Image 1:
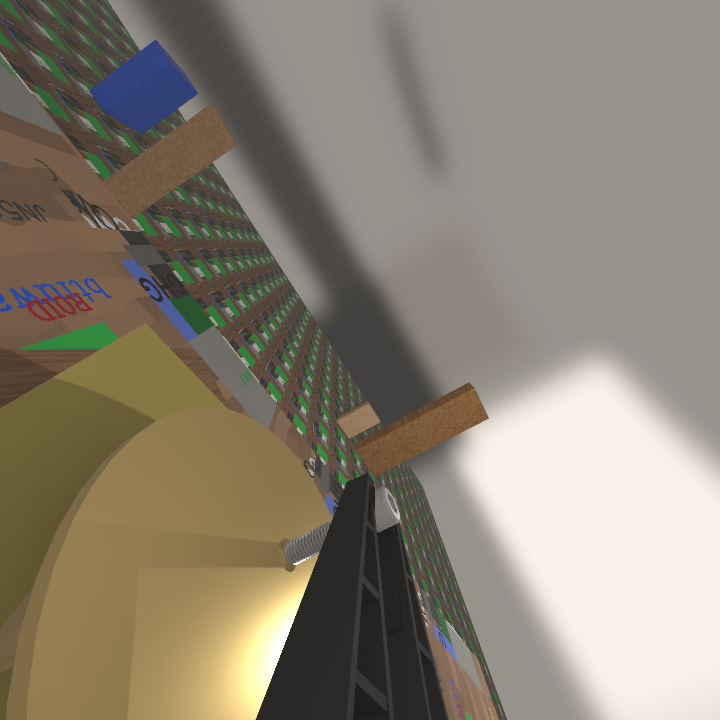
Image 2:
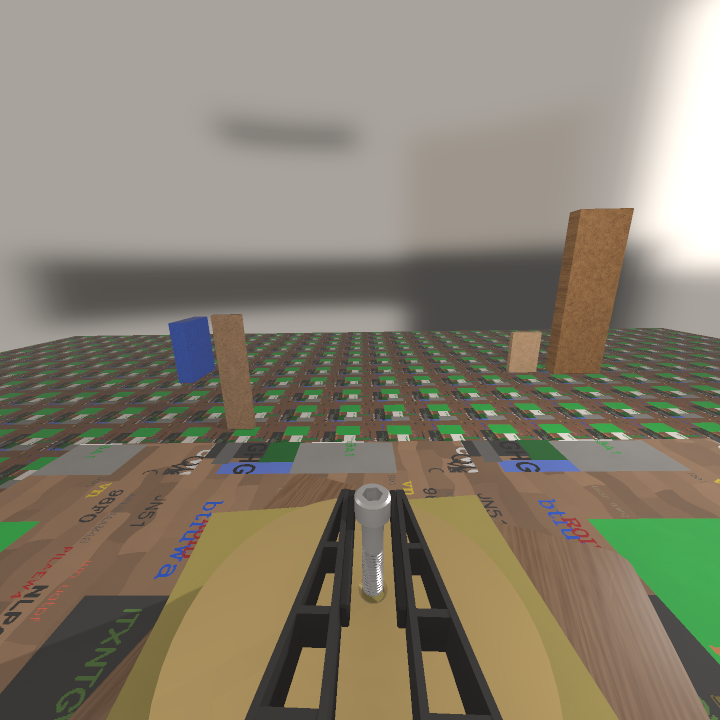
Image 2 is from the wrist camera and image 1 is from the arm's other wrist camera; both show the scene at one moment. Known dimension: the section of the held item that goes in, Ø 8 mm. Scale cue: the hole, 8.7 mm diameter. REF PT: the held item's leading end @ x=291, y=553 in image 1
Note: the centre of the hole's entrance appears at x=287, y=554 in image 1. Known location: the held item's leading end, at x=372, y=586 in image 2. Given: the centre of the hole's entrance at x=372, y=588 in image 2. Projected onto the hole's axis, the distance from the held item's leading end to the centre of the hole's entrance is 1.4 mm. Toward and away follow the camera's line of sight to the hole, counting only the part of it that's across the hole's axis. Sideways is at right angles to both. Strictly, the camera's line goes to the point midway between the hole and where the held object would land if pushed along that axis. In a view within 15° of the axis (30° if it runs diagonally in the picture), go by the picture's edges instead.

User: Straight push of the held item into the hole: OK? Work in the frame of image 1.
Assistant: Yes. It's lined up and straight, so push it straight in.
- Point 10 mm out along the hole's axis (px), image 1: x=311, y=542
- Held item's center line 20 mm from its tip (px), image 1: x=338, y=529
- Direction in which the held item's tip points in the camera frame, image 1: [-0.86, 0.49, 0.11]
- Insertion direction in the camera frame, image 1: [-0.86, 0.49, 0.11]
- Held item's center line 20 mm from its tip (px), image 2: x=372, y=544
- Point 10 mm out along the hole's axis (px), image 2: x=372, y=568
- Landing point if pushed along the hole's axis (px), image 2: x=372, y=589
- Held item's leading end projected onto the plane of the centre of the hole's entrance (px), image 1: x=287, y=555
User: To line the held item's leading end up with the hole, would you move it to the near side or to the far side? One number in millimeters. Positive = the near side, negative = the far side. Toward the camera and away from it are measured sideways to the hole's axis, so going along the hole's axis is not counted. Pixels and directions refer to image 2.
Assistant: -0.3
